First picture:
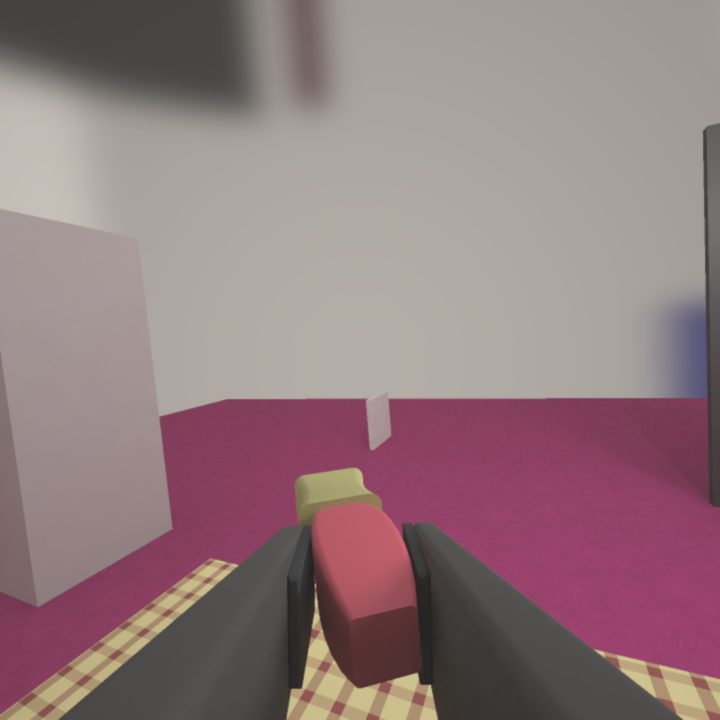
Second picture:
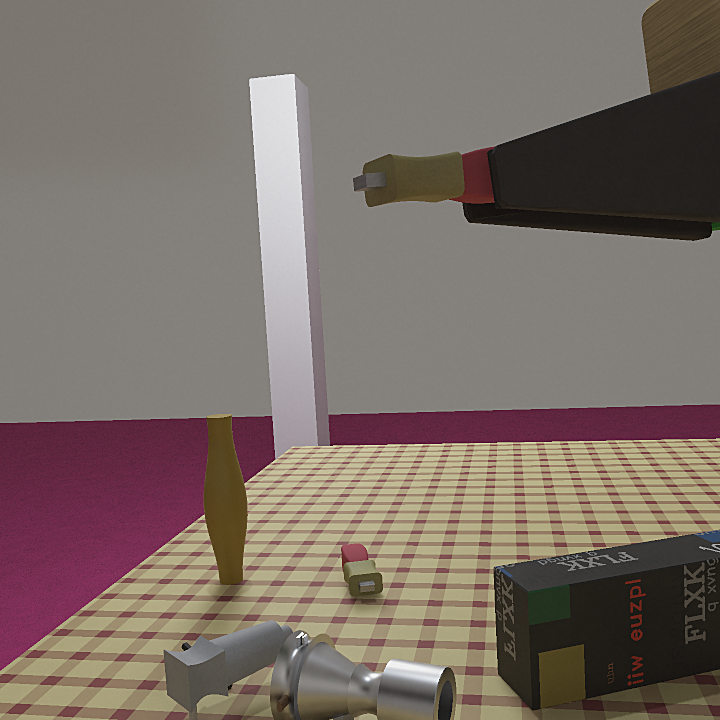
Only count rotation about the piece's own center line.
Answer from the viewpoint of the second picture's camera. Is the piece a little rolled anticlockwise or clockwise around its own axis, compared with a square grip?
clockwise
